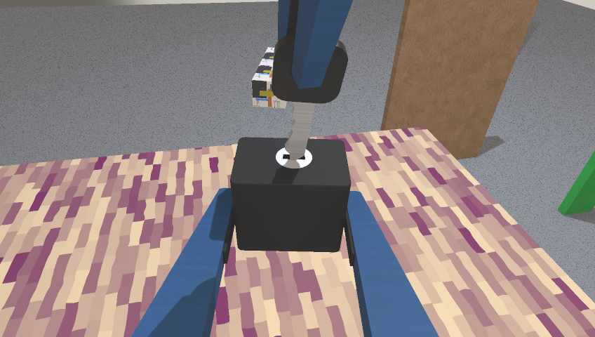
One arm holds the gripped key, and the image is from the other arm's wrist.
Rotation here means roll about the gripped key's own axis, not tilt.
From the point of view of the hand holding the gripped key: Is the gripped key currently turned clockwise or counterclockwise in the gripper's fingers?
clockwise
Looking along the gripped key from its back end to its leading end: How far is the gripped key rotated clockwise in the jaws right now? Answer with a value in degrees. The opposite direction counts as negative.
15
